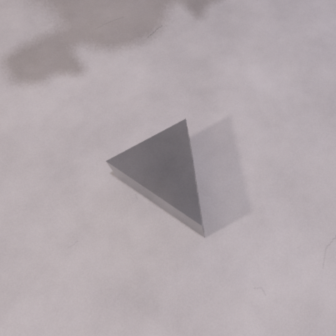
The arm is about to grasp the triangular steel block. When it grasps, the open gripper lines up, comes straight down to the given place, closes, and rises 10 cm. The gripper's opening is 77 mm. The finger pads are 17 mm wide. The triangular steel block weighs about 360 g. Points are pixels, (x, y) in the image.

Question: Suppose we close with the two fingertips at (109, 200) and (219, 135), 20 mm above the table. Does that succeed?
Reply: Yes
